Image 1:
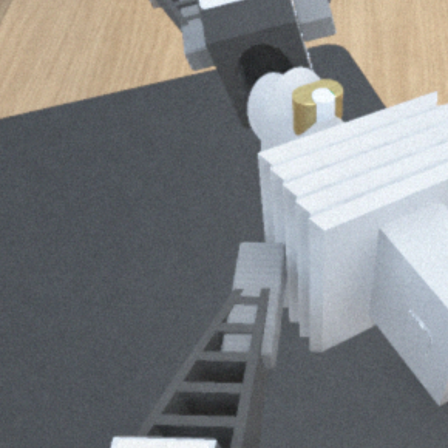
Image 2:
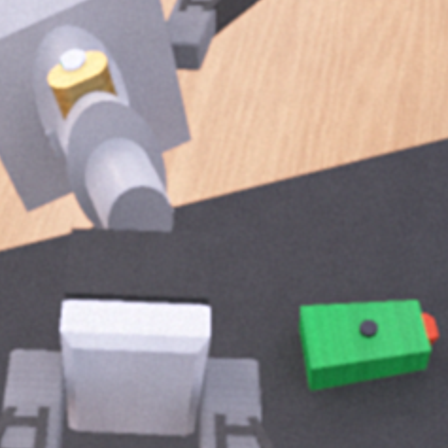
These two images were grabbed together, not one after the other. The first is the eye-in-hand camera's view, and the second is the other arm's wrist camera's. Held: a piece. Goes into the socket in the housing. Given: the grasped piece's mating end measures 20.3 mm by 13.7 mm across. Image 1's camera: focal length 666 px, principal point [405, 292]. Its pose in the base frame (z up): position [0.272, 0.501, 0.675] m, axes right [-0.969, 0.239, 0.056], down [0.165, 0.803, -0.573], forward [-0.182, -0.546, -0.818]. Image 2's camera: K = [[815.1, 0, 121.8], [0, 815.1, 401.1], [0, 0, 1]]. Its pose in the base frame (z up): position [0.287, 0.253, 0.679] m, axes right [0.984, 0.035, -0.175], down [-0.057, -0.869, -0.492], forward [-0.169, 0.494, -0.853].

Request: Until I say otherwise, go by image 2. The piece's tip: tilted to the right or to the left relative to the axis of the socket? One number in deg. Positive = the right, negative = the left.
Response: +20.9

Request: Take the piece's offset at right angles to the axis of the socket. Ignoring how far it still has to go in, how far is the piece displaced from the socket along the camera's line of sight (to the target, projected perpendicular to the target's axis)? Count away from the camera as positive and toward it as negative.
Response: -3 mm

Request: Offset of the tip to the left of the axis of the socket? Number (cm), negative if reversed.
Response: 0.0

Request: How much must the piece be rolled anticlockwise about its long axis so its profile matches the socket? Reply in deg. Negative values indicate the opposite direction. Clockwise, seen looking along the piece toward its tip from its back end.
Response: +14.8

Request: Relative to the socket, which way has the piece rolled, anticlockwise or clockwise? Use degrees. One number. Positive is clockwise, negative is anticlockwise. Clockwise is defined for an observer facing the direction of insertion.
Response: +14.8

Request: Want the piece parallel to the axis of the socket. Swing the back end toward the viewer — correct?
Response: yes

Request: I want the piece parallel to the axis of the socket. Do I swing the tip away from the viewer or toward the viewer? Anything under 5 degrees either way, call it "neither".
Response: neither

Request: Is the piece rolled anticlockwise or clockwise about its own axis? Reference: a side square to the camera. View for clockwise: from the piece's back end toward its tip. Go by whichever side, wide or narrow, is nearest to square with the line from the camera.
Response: anticlockwise

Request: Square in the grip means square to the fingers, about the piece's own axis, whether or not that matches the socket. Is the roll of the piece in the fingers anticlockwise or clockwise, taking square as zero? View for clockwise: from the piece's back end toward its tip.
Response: clockwise
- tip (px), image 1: [270, 105]
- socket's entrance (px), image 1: [268, 79]
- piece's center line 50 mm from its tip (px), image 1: [377, 232]
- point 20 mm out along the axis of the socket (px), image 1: [278, 130]
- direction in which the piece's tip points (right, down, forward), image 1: [-0.57, -0.69, 0.45]
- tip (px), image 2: [140, 222]
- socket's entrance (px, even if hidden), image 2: [137, 287]
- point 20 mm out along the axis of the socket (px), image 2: [140, 209]
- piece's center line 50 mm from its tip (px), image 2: [67, 72]
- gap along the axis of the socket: 1.4 cm
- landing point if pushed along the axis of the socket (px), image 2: [138, 276]
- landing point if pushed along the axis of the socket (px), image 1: [264, 71]
